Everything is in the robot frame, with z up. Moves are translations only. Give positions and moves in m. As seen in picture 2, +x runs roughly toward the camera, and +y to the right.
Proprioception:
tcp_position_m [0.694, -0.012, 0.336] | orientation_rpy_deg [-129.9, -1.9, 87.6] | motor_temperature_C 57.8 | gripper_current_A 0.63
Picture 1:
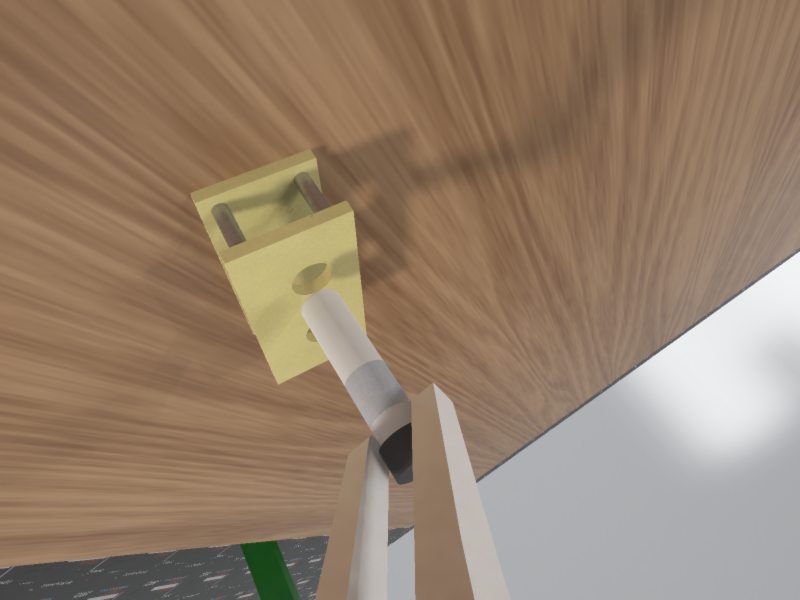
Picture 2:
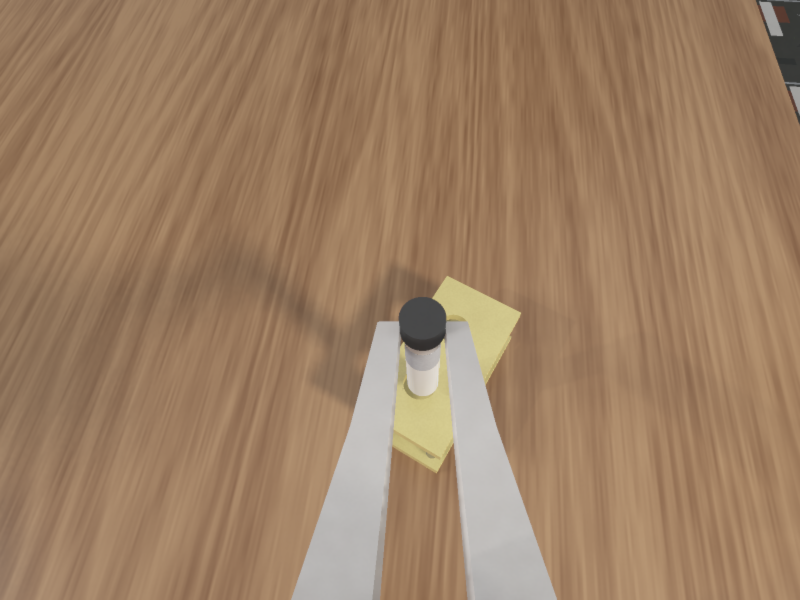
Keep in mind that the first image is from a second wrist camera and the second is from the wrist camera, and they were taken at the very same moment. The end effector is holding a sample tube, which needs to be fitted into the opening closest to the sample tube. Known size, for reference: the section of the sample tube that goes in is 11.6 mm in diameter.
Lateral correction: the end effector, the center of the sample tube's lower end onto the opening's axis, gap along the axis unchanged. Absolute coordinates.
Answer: [0.691, -0.013, 0.336]
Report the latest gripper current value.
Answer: 0.63 A
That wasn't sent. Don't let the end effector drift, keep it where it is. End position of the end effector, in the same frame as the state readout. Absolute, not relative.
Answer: [0.694, -0.012, 0.336]
